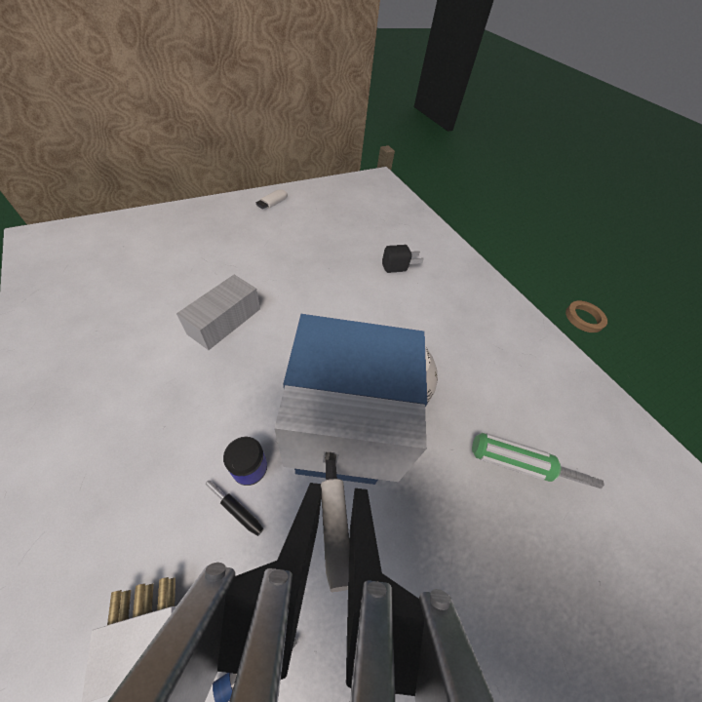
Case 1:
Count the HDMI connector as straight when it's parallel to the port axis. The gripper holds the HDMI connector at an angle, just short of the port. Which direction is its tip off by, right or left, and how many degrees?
Left, 12 degrees

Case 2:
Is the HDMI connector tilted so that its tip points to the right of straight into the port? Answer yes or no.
no

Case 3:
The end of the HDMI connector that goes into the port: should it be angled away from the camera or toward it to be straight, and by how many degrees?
Toward the camera, 7°

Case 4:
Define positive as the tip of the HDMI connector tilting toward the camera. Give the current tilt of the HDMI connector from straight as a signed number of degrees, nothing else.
-7

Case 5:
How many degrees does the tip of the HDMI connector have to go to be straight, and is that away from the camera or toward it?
7°, toward the camera

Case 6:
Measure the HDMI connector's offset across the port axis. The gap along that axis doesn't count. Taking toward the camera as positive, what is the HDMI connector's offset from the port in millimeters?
-5 mm
